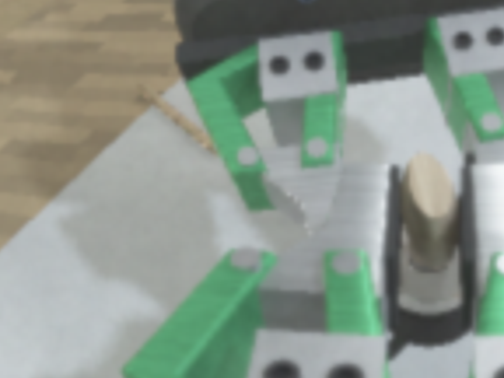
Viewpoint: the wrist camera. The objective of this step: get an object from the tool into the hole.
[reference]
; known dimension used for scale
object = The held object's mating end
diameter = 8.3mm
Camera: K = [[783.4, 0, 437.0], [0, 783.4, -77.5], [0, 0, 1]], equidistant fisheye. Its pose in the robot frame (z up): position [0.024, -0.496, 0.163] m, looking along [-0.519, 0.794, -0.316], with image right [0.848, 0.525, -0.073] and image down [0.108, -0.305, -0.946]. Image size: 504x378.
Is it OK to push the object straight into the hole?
Yes. It's lined up and straight, so slide it straight in.

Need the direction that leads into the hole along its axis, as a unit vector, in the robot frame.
[-0.26, 0.28, -0.92]

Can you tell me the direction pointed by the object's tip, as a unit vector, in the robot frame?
[-0.26, 0.28, -0.92]

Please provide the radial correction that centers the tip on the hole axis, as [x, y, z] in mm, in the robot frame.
[0.0, 0.0, 0.0]

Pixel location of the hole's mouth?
(429, 250)

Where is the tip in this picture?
(429, 248)

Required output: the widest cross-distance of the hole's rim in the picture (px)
48 px

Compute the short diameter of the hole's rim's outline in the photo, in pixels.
42 px

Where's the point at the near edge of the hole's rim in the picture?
(429, 271)

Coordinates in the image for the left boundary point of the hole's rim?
(405, 250)

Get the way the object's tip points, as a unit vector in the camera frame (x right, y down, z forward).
[-0.01, 0.76, 0.65]

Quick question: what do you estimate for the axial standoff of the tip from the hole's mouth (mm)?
1 mm

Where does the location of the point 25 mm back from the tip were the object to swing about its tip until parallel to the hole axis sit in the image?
(430, 184)

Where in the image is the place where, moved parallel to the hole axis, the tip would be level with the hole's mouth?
(429, 250)

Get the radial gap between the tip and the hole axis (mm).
0 mm
